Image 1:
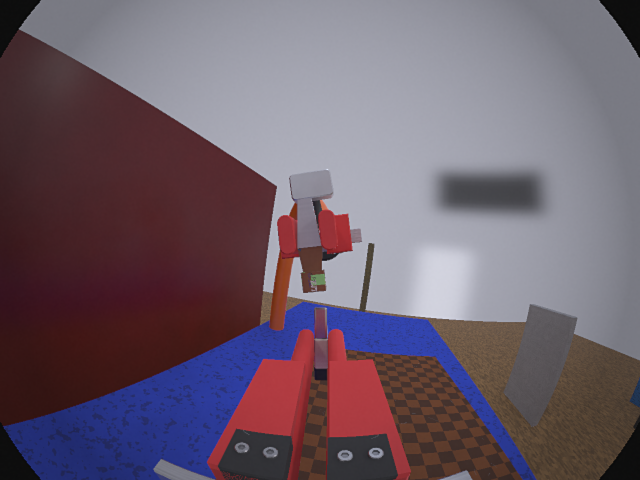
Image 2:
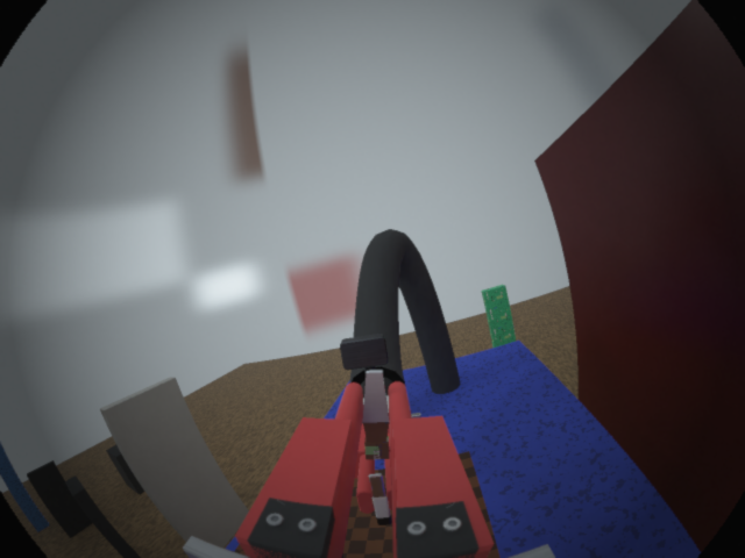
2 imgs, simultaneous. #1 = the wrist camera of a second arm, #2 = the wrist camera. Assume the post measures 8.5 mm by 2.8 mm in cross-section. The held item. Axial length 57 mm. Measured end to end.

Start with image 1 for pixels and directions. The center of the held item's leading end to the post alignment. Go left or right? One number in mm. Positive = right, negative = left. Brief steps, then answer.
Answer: Leading end at x=315, y=290, post at x=320, y=307
Gap along the axis ≈ 12.1 mm
Pushed straight on, it lands at x=315, y=309
Its miss has a component of 4.9 px left
Scale that way ≈ 1.58 px/mm
Offset = 4.9 / 1.58 = 3.1 mm
Answer: 3.1

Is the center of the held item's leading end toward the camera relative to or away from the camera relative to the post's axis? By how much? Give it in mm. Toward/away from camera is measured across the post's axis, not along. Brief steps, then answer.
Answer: Image 1: leading end at x=315, y=290, post at x=320, y=307
Image 2: leading end at x=377, y=455, post at x=375, y=474
Let g be the gap along the axis, d the offset away from image 1's camera, and s the offset to the right in image 1
s ≈ -3.1 mm
In image 1 it looks 10.5 mm out along the axis: 0.97 g + 0.25 d = 10.5
In image 2 it looks 11.9 mm out along the axis: 0.74 g - 0.67 d + 0.04 s = 11.9
Solving: g = 12.0 mm, d = -4.7 mm
Answer: 4.7 mm toward

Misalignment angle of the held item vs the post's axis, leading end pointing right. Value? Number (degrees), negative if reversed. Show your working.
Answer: Leading end at x=315, y=290
50 mm back along its center line: x=305, y=210
If it were straight, that would be at x=313, y=209
The difference has a component of 7.6 px left
At about 1.62 px/mm, that's 7.6 / 1.62 = 4.7 mm
Its back end leans asin(4.7 / 50) = 5° that way, so its leading end points right
Answer: 5
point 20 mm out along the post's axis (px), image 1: x=319, y=277
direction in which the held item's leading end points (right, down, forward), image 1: [0.11, 0.99, -0.05]
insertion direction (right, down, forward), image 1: [0.02, 1.00, -0.04]
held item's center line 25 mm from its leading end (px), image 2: x=376, y=422
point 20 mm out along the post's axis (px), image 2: x=370, y=451
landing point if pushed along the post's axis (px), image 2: x=379, y=469

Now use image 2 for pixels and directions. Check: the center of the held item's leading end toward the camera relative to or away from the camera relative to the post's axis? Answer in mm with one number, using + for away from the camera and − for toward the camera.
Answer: 4.5

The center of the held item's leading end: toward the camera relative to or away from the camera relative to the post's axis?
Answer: away

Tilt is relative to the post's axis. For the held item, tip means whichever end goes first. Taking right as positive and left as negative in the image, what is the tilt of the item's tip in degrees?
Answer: -5°

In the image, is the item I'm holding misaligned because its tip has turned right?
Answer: No
